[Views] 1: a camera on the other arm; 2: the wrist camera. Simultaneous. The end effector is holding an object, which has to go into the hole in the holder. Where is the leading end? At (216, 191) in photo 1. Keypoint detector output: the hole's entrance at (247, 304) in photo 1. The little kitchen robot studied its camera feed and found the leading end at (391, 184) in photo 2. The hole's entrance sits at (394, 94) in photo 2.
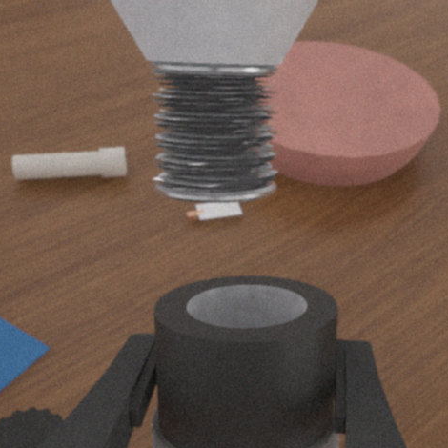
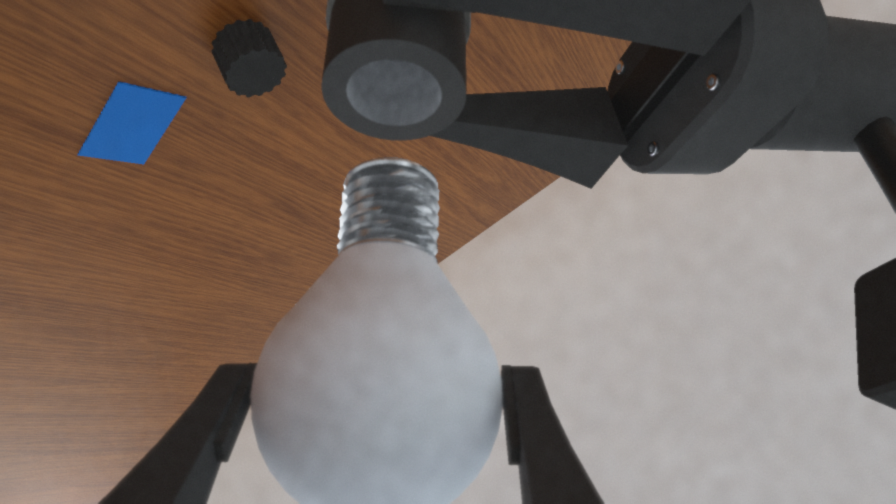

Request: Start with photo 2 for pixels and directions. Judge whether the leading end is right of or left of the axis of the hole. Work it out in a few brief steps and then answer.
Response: Leading end at (391, 184), hole at (394, 94)
Gap along the axis ≈ 26.0 mm
Pushed straight in, it lands at (396, 110)
Its miss has a component of 3.2 px right
Scale that way ≈ 3.53 px/mm
Offset = 3.2 / 3.53 = 0.9 mm
Answer: Right

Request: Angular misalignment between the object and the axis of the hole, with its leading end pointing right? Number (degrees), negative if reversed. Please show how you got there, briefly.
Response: Leading end at (391, 184)
50 mm back along its center line: (381, 358)
If it were straight, that would be at (381, 358)
The difference has a component of 0.0 px left
At about 4.3 px/mm, that's 0.0 / 4.3 = 0.0 mm
Its back end leans asin(0.0 / 50) = 0° that way
Answer: 0

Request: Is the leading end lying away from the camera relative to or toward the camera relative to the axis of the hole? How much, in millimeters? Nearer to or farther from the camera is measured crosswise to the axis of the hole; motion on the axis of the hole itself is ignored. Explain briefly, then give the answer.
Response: Photo 2: leading end at (391, 184), hole at (394, 94)
Photo 1: leading end at (216, 191), hole at (247, 304)
Let g be the gap along the axis, d the offset away from photo 2's camera, and s the offset to the right in photo 2
s ≈ 0.9 mm
In photo 2 it looks 23.5 mm out along the axis: 0.74 g + 0.68 d = 23.5
In photo 1 it looks -6.4 mm across the axis (right is positive): -1.0 d + 0.08 s = -6.4
Solving: g = 25.8 mm, d = 6.5 mm
Answer: Away, 6.5 mm
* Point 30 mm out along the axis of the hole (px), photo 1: (247, 171)
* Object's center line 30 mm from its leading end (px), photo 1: (214, 41)
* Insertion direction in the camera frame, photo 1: [-0.03, 0.96, 0.27]
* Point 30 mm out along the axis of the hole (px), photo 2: (388, 181)
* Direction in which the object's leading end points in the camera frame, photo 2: [0.01, -0.87, 0.50]
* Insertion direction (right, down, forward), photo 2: [0.01, -0.87, 0.50]
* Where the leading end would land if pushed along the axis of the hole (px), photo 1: (218, 307)

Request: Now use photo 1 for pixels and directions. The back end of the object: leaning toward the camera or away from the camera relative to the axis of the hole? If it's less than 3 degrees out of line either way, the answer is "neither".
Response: neither

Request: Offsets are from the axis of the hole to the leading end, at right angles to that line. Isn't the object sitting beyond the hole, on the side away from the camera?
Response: No

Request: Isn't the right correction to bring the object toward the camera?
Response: No
